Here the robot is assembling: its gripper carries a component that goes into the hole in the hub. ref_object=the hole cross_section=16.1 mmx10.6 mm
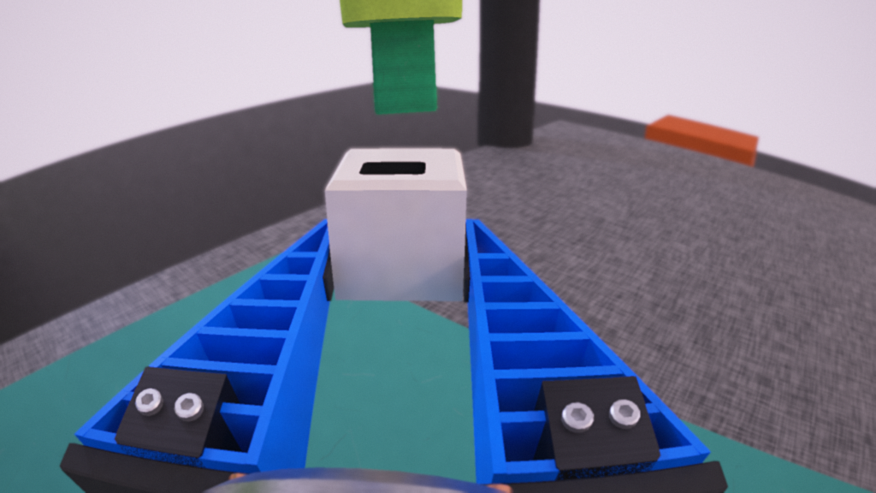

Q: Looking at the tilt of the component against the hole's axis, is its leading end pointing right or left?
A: Right
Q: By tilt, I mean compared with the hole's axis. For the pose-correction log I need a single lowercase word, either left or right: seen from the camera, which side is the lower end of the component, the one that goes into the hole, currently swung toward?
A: right
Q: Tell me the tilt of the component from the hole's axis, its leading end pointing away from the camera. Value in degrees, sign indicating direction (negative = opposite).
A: -6
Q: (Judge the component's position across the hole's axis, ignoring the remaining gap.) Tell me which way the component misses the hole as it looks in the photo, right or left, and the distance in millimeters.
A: Right, 3.2 millimeters
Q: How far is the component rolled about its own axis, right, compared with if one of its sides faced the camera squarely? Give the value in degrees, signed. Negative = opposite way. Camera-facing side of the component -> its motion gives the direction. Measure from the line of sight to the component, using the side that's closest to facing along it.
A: 3
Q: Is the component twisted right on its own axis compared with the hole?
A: Yes
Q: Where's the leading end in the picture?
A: [405, 111]
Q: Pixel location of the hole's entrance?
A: [393, 167]
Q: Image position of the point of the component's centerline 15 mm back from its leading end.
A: [402, 49]
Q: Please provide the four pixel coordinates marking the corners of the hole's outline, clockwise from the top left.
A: [363, 161], [426, 161], [425, 174], [357, 175]
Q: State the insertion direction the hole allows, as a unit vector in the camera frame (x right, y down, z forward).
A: [-0.01, 0.89, 0.45]
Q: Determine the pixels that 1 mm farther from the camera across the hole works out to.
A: 1.2
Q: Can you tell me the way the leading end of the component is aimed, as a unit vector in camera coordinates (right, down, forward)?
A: [0.04, 0.93, 0.36]
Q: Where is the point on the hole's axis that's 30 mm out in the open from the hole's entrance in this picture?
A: [391, 45]
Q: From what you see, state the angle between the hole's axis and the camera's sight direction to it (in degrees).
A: 72
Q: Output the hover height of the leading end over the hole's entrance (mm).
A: 13.8
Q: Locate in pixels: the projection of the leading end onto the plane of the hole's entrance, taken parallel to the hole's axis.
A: [405, 165]
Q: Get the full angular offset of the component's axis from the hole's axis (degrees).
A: 6
